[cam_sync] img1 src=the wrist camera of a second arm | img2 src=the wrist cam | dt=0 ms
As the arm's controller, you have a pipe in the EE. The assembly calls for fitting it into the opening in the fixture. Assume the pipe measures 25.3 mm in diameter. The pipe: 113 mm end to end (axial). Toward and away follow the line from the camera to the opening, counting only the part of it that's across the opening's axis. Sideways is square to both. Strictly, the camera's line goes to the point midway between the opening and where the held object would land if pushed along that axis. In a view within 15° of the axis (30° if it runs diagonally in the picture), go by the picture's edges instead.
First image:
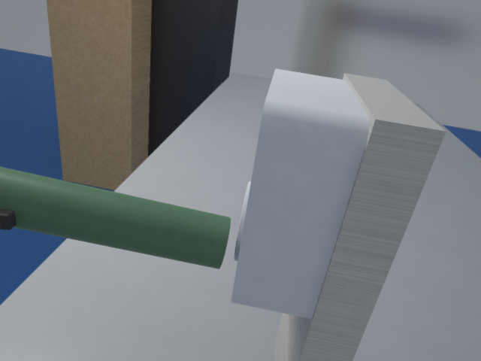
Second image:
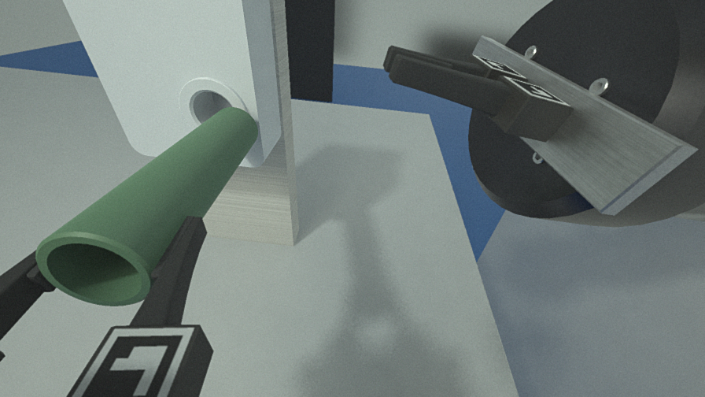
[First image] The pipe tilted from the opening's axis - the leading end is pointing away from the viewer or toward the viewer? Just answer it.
away
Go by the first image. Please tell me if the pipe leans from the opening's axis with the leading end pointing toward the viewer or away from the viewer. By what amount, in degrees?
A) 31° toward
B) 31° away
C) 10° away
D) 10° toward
C
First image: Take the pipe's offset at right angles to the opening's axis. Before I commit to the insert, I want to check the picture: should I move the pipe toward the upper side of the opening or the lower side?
Move it toward the upper side in the picture.
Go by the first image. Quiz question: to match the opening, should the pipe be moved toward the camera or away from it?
Away from it
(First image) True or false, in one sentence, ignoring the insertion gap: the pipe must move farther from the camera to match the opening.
True, it must move farther from the camera.
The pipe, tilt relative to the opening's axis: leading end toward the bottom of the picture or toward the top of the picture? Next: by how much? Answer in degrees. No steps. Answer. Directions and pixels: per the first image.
down, 1°
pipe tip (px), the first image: (224, 242)
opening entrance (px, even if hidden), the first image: (241, 220)
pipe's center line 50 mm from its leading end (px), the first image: (121, 220)
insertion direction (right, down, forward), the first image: [0.98, 0.18, -0.06]
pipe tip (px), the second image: (236, 129)
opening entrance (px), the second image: (213, 114)
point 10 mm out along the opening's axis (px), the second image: (205, 121)
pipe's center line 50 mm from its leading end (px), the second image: (201, 164)
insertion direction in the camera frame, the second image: [0.08, -0.61, 0.78]
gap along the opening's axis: 5.9 mm
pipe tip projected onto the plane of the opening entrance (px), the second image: (240, 124)
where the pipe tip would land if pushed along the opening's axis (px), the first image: (236, 245)
